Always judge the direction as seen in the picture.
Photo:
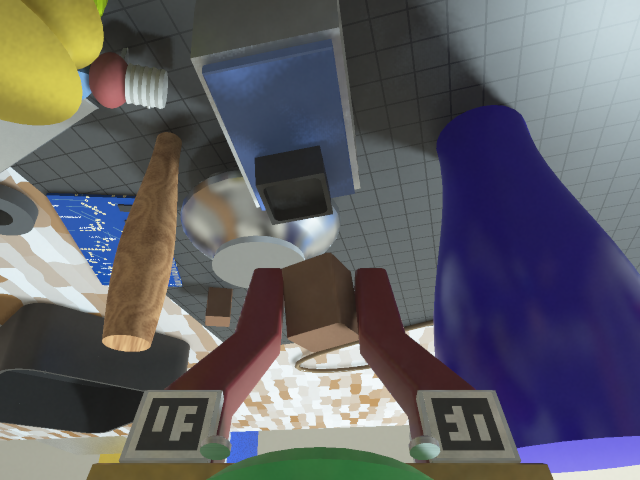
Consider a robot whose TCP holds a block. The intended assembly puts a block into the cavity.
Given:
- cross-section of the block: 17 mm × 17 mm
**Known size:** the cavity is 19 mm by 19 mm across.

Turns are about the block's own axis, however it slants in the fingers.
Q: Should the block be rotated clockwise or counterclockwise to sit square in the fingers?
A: clockwise
